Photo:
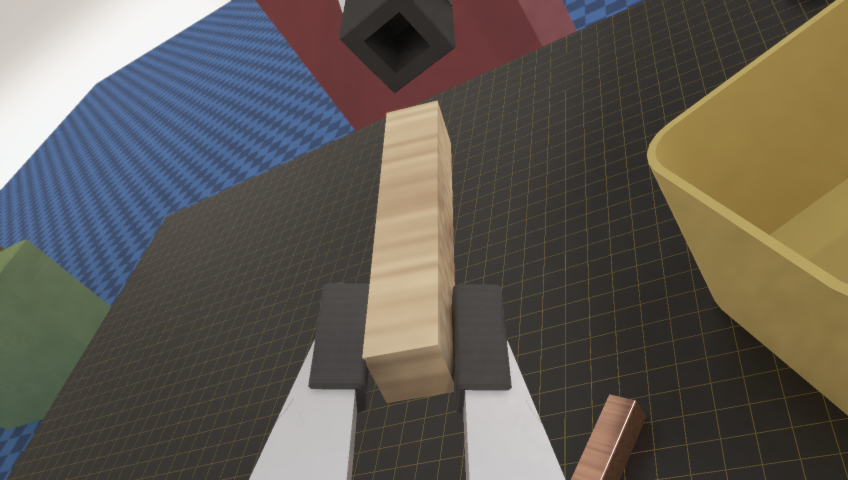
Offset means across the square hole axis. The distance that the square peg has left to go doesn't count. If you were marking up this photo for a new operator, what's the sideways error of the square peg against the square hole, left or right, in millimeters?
Right, 5.8 mm
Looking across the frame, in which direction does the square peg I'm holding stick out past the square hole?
To the right.
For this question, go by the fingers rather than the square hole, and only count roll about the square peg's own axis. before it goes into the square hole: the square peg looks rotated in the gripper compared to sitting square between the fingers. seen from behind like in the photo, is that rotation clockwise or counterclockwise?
counterclockwise
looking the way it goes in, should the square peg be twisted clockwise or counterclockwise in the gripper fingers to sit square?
clockwise
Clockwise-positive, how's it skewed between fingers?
-17°
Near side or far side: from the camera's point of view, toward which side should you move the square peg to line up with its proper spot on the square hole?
Near side
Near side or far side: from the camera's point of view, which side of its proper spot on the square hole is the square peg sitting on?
Far side
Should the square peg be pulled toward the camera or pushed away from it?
pulled
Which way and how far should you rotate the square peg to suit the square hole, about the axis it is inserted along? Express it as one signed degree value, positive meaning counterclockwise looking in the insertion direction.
+24°
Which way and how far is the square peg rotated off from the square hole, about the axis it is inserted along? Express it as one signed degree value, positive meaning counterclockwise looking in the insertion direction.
-24°
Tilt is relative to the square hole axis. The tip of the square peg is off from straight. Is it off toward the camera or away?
away
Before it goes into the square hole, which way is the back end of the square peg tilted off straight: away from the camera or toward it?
The back end is tilted 2° toward the camera.
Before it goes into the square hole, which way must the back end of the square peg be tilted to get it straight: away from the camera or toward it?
The back end must be tilted 2° away from the camera.
